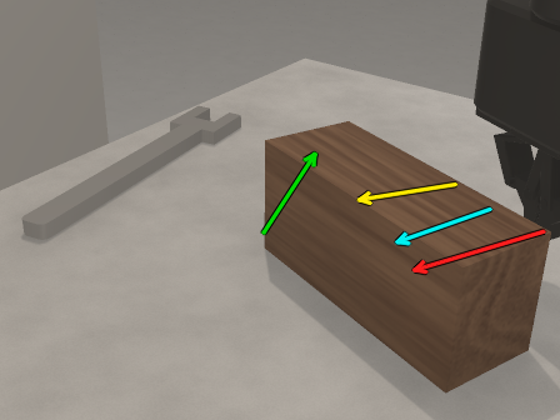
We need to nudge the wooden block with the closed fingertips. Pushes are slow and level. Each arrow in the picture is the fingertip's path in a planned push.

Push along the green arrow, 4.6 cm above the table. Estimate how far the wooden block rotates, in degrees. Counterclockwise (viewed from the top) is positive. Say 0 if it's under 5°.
-25

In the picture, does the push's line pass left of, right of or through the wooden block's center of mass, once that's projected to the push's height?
Left of it

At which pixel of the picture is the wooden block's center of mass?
(391, 241)

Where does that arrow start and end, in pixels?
From (263, 232) to (315, 154)
